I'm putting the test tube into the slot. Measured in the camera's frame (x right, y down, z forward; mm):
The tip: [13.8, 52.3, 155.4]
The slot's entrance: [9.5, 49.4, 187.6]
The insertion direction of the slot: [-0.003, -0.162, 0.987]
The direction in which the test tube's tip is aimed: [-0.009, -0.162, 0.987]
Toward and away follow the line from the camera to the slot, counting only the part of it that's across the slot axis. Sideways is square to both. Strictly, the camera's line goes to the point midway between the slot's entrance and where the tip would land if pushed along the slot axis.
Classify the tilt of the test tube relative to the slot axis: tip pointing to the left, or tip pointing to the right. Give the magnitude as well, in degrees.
0 deg

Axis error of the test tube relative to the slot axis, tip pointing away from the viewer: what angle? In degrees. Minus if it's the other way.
0

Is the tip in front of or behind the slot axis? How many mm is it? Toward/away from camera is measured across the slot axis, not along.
In front, 1.7 mm

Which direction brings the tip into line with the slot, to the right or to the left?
Left
